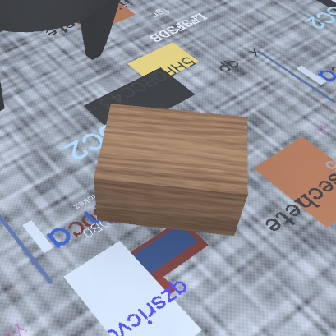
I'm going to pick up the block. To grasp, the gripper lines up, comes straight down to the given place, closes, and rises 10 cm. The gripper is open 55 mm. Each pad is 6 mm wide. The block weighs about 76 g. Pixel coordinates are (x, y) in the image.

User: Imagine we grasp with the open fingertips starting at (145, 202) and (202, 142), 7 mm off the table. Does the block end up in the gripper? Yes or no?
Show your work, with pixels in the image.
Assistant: Way in: a finger hits the block at (152, 170).
Answer: No
